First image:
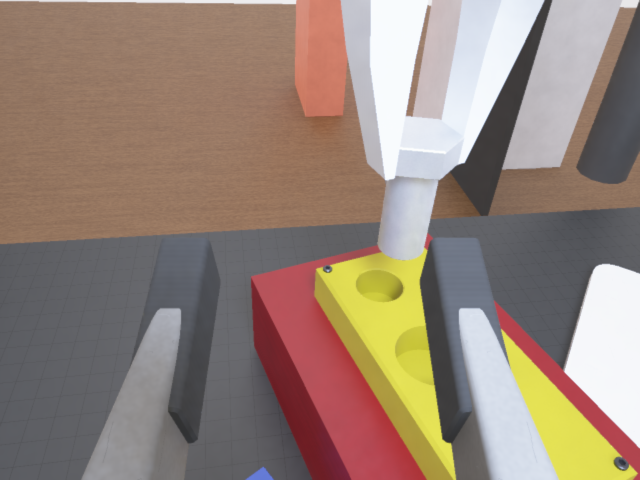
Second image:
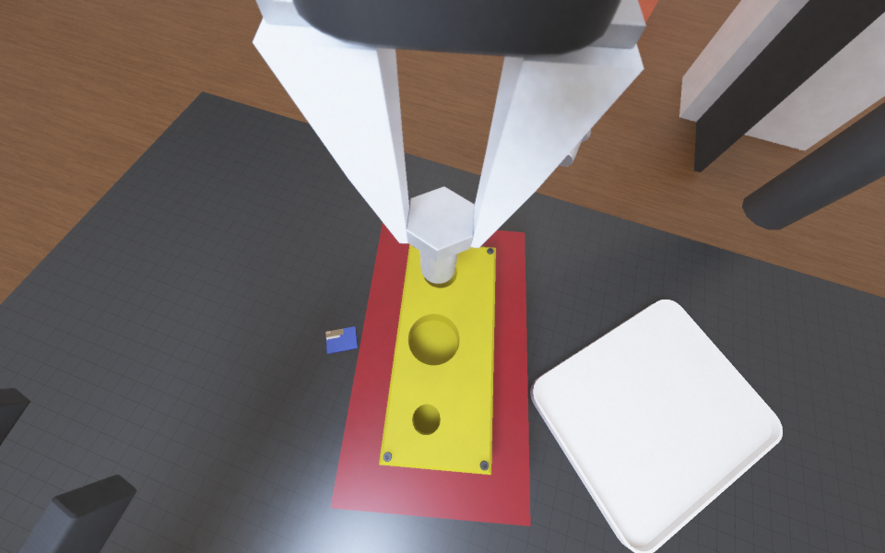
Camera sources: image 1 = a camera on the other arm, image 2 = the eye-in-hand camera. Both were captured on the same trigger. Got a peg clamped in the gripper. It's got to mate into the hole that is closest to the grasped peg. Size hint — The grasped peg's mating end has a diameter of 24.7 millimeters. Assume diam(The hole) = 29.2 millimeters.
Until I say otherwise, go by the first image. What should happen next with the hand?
Move the peg 7.9 mm left and 13.3 mm away from the camera. Then push it straight in.
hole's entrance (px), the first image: x=379, y=284
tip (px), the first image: x=400, y=247
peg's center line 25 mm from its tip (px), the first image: x=407, y=209
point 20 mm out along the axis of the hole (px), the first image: x=383, y=259
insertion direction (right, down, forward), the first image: [-0.05, 0.79, 0.61]
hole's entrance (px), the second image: x=440, y=271
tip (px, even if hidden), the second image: x=438, y=268
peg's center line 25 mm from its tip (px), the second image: x=439, y=252
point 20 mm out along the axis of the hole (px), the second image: x=441, y=261
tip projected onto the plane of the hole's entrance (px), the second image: x=437, y=288
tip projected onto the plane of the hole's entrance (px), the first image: x=390, y=301
